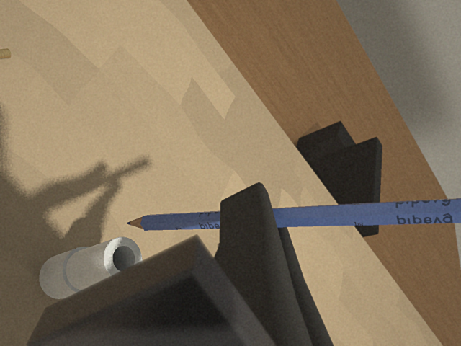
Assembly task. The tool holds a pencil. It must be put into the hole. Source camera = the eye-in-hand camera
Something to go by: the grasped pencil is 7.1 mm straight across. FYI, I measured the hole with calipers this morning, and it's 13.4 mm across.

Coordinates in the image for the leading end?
[127, 223]

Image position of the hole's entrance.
[124, 258]

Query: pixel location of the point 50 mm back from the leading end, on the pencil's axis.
[224, 219]

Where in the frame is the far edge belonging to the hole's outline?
[134, 254]

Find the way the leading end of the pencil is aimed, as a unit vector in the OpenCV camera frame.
[-0.85, 0.09, 0.53]

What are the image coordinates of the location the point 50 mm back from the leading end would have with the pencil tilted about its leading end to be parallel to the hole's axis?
[208, 192]

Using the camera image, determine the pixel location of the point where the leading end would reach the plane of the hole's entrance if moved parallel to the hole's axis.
[87, 238]

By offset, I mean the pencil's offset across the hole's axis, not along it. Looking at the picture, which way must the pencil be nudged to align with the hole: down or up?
Down

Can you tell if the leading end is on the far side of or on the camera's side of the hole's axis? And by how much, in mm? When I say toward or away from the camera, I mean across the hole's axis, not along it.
Camera's side, 16.4 mm

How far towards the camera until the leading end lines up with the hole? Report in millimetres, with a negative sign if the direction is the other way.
-16.4

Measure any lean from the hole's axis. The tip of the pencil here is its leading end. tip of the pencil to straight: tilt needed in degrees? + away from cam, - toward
+6°

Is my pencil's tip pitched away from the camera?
No.

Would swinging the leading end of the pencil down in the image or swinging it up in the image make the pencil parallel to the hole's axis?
Down
